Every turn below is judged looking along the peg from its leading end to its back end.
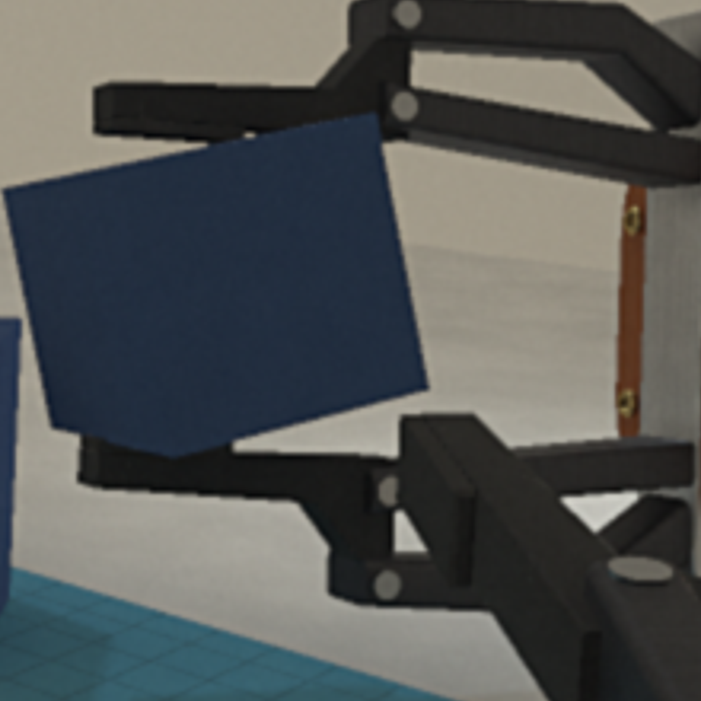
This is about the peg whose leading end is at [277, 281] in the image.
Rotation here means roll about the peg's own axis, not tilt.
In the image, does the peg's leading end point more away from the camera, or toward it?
toward
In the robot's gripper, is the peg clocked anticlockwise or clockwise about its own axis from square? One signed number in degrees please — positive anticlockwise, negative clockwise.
15
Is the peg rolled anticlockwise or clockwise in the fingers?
anticlockwise
